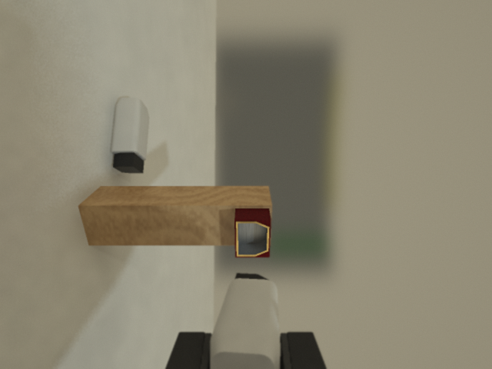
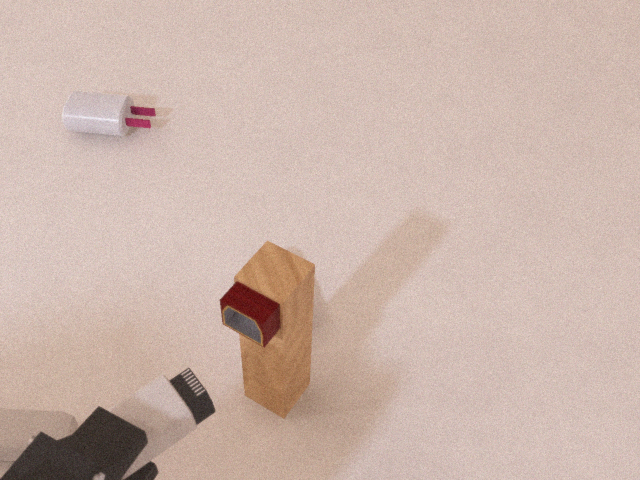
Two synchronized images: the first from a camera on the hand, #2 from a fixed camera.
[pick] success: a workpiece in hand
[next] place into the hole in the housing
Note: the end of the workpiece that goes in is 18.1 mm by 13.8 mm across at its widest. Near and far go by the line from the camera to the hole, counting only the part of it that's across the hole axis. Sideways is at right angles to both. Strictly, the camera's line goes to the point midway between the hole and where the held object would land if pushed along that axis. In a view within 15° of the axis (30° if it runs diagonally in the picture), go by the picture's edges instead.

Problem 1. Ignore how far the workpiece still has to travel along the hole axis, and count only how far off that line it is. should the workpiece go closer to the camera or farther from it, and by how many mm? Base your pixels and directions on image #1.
closer to the camera, 3.9 mm
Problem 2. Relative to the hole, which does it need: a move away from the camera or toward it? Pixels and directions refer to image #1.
toward
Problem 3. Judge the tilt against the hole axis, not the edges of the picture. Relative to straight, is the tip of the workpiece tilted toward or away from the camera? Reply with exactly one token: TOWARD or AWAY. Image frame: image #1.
AWAY
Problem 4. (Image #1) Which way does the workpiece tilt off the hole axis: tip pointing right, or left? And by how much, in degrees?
4° right
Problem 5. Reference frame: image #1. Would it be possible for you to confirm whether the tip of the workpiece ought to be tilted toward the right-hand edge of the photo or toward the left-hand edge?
It ought to be tilted toward the left-hand edge.
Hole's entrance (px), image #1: (252, 239)
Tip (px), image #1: (253, 296)
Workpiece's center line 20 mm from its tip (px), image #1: (250, 324)
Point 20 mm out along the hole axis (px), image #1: (253, 266)
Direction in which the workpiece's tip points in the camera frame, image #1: [0.09, -0.07, 0.99]
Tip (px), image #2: (200, 387)
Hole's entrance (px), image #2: (242, 324)
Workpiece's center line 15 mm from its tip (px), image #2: (167, 409)
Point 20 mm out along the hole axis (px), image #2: (212, 358)
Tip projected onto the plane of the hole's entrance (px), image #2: (250, 328)
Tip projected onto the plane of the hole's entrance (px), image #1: (252, 246)
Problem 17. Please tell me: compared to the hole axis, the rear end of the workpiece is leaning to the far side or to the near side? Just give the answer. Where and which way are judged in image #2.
Far side
